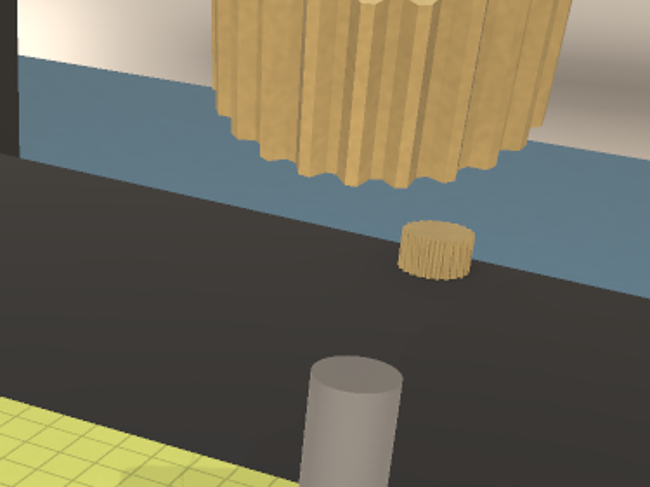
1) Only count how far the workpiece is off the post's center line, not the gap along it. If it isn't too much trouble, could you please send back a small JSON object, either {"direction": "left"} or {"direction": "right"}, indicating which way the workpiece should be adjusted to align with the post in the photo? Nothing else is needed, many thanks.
{"direction": "right"}
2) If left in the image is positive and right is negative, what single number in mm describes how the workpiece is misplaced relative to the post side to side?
+1 mm
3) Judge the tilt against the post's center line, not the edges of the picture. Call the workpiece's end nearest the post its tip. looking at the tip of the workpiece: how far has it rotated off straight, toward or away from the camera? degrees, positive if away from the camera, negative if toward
+23°
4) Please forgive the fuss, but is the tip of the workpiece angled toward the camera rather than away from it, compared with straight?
No
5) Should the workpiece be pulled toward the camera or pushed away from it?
pushed
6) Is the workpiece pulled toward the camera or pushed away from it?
pulled
